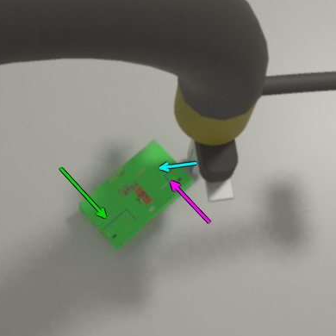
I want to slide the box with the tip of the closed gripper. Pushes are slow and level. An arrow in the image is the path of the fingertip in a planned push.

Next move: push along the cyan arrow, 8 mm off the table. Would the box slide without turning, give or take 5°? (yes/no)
no

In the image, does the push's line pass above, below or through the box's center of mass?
Above it

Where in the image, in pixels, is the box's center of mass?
(135, 194)
